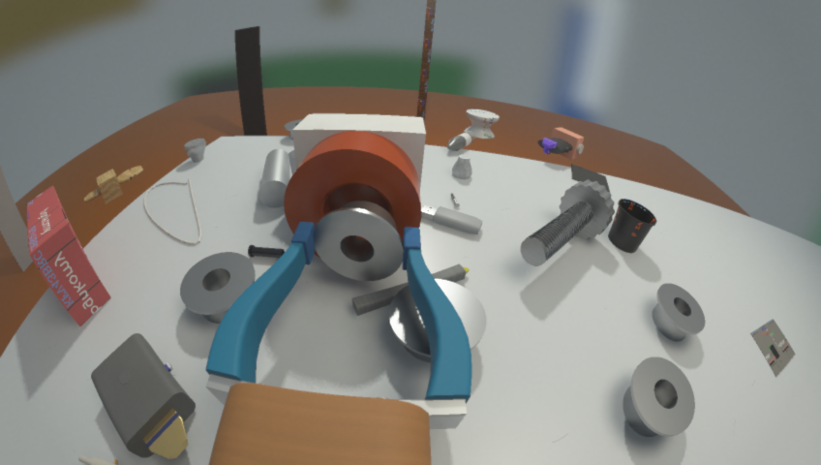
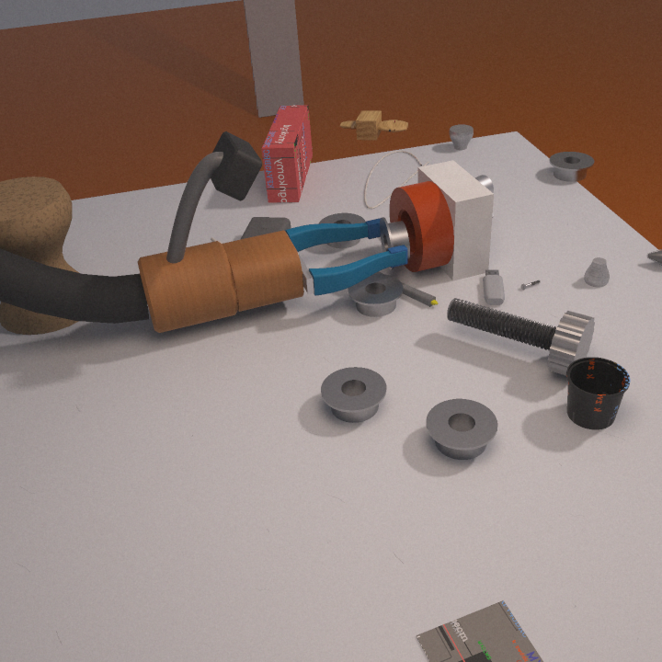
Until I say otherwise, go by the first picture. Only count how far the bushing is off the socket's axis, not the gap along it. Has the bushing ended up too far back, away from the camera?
Yes

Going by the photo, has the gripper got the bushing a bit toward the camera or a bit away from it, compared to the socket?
A bit away from the camera, 3.6 mm.

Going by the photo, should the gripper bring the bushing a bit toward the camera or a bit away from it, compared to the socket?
A bit toward the camera, 3.6 mm.

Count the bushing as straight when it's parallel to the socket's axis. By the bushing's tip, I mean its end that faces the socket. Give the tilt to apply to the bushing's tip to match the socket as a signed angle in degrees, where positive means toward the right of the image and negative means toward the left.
-7.4°

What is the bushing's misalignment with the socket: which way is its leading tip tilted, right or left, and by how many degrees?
Right, 7.4 degrees

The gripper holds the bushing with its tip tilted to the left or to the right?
The tip is tilted to the right.

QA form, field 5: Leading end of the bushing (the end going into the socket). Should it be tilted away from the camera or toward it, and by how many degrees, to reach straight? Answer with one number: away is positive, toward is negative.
4.0°

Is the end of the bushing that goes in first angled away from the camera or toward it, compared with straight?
toward

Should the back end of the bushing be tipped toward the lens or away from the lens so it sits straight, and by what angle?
Toward the lens, 4.0°

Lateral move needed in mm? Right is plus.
-6.4 mm

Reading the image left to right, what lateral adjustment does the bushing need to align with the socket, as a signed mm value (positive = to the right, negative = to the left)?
-6.4 mm

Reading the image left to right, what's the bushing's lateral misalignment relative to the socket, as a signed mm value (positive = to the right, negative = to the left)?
+6.4 mm
